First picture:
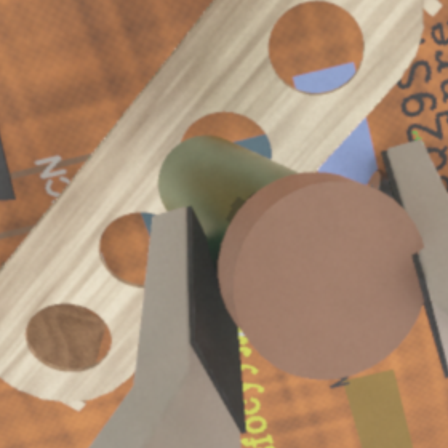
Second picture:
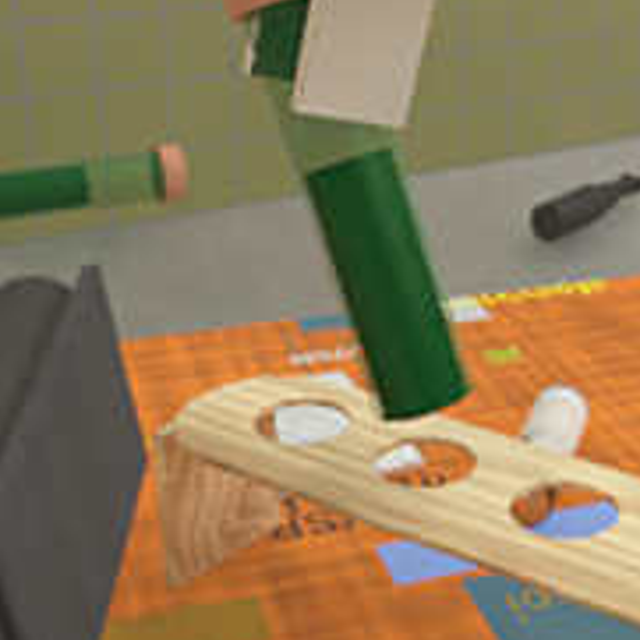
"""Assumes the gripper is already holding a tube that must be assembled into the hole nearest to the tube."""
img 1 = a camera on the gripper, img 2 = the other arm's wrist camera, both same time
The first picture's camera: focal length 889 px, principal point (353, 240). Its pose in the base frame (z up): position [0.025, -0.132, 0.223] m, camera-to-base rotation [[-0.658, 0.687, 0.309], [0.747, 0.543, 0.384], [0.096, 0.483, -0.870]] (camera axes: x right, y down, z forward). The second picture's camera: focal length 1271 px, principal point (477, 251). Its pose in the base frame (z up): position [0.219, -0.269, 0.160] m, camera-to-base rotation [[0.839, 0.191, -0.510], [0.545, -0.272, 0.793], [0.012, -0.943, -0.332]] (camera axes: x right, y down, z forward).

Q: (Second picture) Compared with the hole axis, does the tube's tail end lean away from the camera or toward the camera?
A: away
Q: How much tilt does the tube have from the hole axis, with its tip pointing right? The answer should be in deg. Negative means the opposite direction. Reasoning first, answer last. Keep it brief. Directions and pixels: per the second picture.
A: Tip at (426, 404)
50 mm back along its center line: (343, 152)
If it were straight, that would be at (426, 148)
The difference has a component of 84.4 px left
At about 5.56 px/mm, that's 84.4 / 5.56 = 15.2 mm
Its tail end leans asin(15.2 / 50) = 18° that way, so its tip points right
So: 18
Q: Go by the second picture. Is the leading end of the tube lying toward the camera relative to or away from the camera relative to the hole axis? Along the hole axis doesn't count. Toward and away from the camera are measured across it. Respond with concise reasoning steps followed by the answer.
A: The second picture: tip at (426, 404), hole at (424, 461)
The first picture: tip at (205, 182), hole at (225, 155)
Let g be the gap along the axis, d the offset away from the second picture's camera, and s the offset to the right in the second picture
s ≈ 0.4 mm
In the second picture it looks 10.6 mm out along the axis: 0.88 g + 0.48 d = 10.6
In the first picture it looks -3.7 mm across the axis (right is positive): 1.0 d + 0.03 s = -3.7
Solving: g = 14.1 mm, d = -3.7 mm
So: toward
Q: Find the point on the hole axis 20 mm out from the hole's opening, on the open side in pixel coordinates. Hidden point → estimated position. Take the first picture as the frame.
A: (223, 194)
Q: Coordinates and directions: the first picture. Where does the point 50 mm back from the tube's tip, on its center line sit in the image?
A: (260, 225)
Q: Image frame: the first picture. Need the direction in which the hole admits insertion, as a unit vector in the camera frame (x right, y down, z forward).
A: [-0.10, -0.48, 0.87]
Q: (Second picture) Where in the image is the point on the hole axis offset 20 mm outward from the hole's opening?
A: (424, 368)
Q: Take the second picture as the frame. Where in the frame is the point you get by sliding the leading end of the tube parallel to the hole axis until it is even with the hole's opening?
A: (426, 470)
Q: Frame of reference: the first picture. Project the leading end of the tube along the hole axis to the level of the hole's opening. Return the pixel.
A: (209, 155)
